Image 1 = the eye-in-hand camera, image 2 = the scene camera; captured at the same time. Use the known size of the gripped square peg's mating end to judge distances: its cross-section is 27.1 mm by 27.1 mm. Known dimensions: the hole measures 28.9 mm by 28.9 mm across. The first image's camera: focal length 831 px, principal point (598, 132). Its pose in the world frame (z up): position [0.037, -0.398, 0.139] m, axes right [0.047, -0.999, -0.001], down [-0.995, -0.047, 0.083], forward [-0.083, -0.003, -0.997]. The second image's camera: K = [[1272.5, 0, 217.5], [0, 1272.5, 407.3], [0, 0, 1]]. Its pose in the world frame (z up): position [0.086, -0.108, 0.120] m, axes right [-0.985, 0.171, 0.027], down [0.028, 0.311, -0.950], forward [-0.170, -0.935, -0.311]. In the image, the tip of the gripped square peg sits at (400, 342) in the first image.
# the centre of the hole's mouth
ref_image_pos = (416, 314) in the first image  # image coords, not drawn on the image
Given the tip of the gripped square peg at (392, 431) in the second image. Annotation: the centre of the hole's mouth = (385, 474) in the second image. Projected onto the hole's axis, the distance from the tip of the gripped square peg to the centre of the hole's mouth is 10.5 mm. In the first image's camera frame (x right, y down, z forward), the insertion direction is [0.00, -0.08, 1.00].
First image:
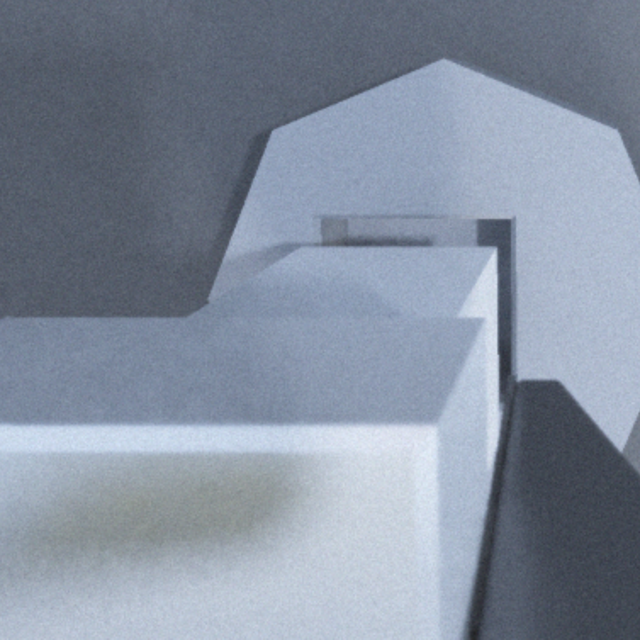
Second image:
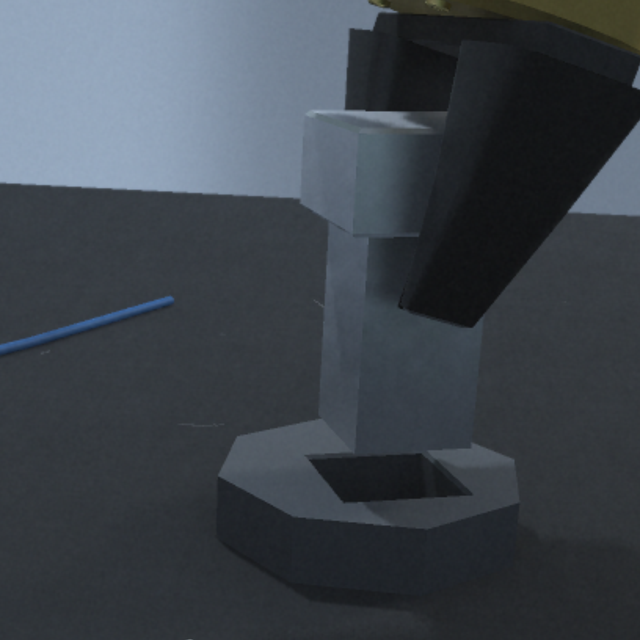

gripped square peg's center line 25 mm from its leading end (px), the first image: (346, 418)
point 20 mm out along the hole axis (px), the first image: (381, 360)
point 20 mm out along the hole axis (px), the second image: (391, 391)
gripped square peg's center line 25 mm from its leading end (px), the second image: (400, 325)
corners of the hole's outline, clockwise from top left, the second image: (308, 455), (421, 449), (469, 493), (345, 501)
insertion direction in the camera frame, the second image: [-0.03, 0.95, 0.31]
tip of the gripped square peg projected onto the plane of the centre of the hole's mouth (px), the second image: (389, 473)
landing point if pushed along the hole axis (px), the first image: (417, 319)

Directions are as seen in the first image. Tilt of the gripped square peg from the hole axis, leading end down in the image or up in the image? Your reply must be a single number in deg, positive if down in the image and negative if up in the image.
0

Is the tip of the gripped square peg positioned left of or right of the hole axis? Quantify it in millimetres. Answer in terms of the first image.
0.2 mm right

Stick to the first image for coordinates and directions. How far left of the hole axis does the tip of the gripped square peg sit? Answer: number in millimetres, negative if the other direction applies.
-0.2

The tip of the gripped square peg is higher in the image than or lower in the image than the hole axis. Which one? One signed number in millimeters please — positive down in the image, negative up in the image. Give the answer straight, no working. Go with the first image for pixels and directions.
0.8

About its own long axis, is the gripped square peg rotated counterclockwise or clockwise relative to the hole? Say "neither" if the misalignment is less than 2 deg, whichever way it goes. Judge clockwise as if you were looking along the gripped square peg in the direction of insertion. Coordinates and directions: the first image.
neither
